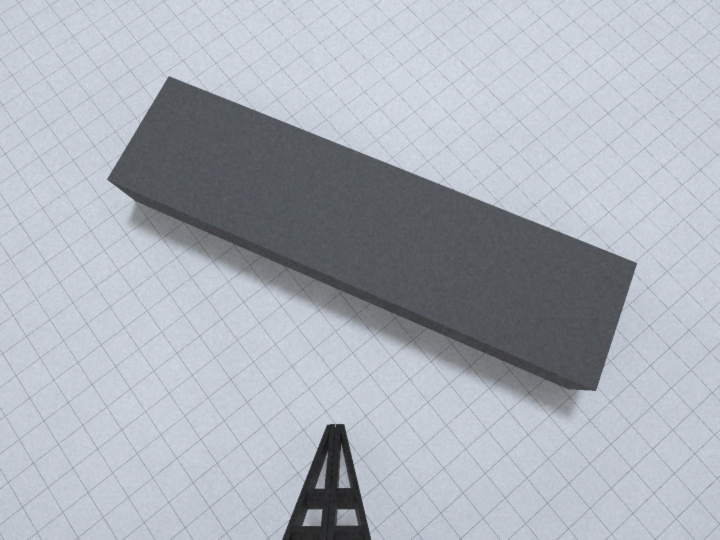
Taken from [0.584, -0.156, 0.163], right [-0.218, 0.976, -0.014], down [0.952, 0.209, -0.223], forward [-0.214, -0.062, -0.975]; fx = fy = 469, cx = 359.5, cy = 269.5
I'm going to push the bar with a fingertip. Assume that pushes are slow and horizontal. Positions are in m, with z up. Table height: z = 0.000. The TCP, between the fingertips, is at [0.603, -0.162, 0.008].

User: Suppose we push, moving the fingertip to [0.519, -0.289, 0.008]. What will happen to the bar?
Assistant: It slides along with almost no turn.

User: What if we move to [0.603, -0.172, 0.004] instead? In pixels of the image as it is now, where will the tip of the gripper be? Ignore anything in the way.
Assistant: [305, 422]

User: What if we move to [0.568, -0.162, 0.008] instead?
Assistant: [359, 324]
